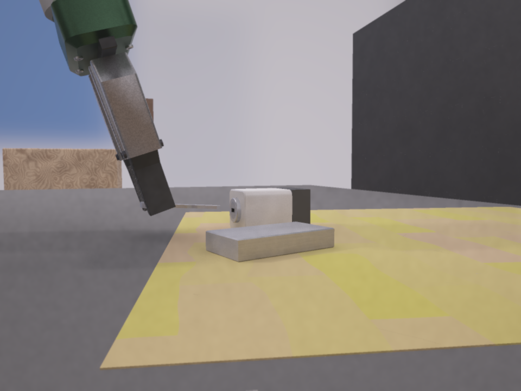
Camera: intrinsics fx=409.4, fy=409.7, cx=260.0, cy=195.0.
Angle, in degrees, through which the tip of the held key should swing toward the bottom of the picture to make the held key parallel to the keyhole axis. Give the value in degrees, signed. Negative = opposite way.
-4
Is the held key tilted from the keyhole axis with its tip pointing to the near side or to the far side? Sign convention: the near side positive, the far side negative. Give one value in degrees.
4
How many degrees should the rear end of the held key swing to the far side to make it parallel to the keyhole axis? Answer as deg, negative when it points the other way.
-4
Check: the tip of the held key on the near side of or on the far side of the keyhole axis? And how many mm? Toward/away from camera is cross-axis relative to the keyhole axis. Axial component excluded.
Can't tell exactly from this view: somewhere between 5.0 mm to the near side and 5.0 mm to the far side. A closer look or another angle would help.
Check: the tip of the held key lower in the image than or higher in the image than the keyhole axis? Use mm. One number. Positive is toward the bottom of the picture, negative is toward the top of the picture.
-2.6
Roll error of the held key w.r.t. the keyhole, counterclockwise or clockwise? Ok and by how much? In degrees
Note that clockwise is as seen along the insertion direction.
Hard to tell from this view: probably between 18° clockwise and 34° counterclockwise. I'd look again from closer, or from another side.
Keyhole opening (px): (233, 210)
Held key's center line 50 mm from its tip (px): (147, 204)
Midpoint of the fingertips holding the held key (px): (158, 208)
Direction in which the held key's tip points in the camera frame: [0.95, 0.04, 0.32]
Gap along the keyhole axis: 9.9 mm
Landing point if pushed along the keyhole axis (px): (233, 206)
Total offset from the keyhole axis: 2.7 mm
